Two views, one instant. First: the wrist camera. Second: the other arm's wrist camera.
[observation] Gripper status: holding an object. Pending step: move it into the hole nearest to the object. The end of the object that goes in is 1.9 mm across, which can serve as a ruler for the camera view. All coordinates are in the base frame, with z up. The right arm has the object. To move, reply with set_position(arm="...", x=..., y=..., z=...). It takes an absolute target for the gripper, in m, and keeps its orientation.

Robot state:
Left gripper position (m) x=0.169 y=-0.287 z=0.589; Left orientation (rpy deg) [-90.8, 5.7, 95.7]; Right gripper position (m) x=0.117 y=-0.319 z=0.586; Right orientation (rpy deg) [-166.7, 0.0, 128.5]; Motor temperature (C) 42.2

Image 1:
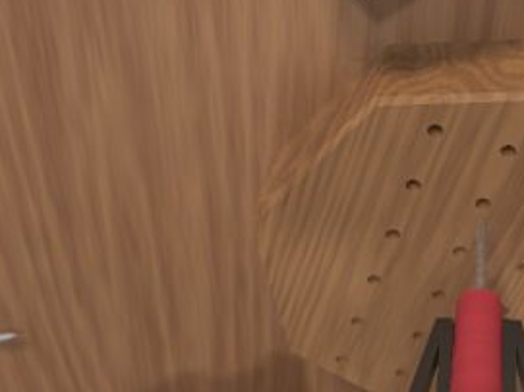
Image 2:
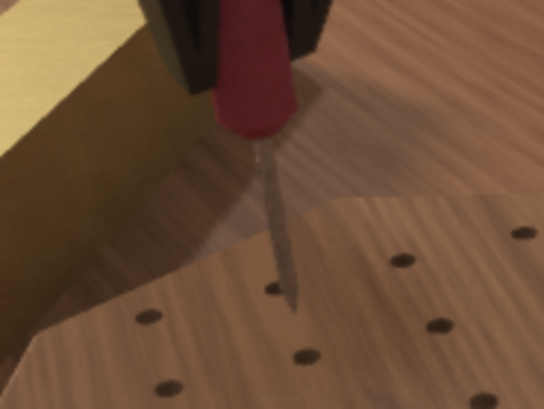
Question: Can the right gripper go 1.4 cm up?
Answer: set_position(arm="right", x=0.117, y=-0.319, z=0.600)

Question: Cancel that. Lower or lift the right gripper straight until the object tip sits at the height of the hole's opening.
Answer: set_position(arm="right", x=0.117, y=-0.319, z=0.581)
